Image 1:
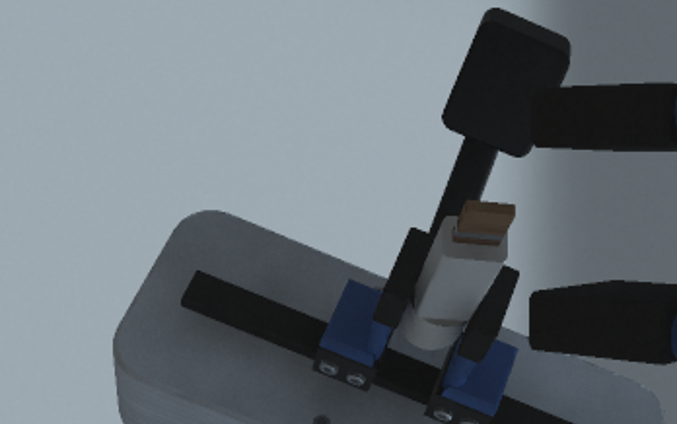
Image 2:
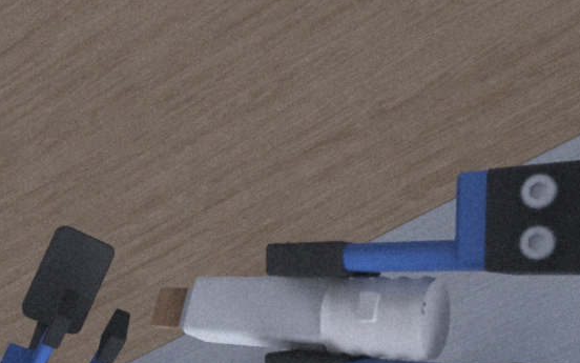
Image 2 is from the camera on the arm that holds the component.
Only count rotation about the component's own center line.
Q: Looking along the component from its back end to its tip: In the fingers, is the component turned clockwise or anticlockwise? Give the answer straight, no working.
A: clockwise
